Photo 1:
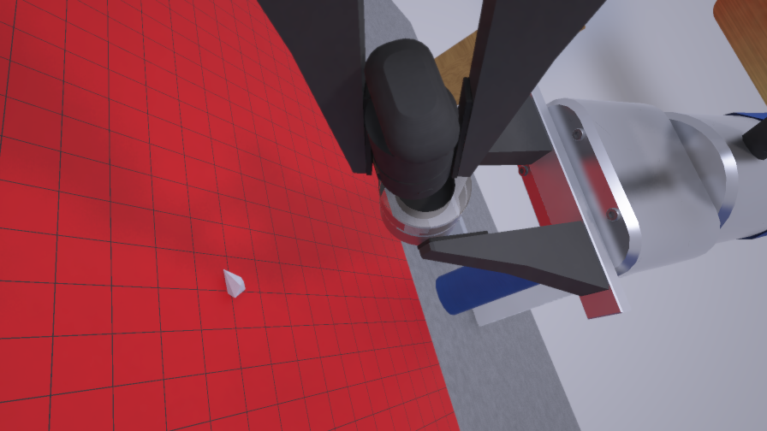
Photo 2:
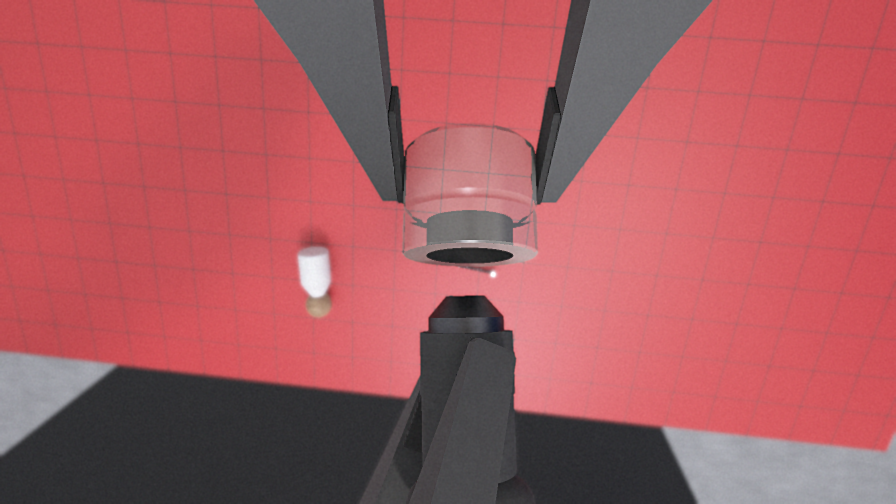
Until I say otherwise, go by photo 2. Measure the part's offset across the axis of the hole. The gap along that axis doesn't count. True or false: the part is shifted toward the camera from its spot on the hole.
False

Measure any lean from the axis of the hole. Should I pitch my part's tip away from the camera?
Yes.

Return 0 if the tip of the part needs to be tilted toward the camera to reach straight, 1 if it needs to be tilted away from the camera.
1

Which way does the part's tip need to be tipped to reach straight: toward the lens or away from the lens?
Away from the lens, by 5°.

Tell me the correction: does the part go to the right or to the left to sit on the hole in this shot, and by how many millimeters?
To the right, 0.9 millimeters

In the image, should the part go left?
No
